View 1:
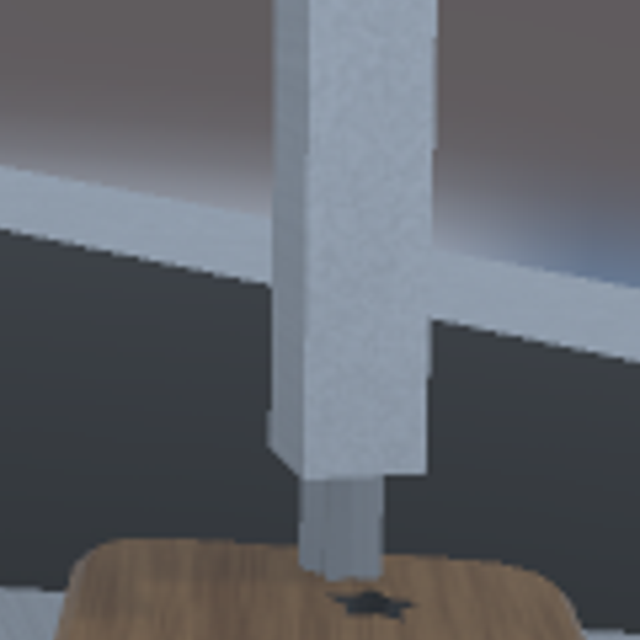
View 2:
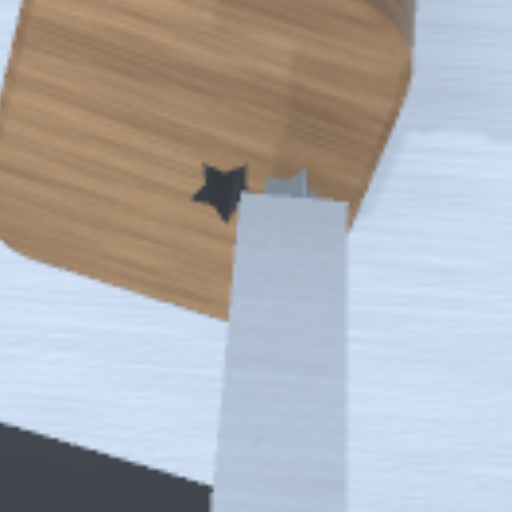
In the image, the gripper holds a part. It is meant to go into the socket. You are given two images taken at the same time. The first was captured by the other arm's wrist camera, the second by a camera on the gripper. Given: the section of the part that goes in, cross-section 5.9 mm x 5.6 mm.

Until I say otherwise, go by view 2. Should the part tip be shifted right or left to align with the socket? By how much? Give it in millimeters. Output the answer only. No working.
Left, 5.9 mm

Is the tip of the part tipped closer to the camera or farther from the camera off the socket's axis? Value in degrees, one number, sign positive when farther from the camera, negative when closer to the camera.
4

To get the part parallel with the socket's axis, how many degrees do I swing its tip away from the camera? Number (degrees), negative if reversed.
-4

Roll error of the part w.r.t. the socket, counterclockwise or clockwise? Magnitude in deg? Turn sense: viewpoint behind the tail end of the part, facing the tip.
Counterclockwise, 14 deg

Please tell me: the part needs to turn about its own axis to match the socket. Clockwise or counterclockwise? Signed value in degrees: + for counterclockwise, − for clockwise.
-14
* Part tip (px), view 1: x=344, y=570
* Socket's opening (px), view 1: x=373, y=604
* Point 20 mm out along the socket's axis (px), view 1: x=401, y=308
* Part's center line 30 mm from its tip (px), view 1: x=352, y=132
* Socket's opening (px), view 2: x=225, y=191
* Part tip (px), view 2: x=291, y=197
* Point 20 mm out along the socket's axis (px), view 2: x=200, y=323
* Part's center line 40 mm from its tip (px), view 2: x=278, y=467
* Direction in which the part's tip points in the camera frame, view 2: [0.03, -0.69, 0.73]
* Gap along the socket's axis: 0.3 mm
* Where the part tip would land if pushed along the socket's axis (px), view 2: x=292, y=195
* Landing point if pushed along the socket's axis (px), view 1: x=344, y=574

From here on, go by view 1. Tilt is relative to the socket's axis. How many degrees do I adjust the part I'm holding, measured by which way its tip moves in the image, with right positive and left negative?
-4°
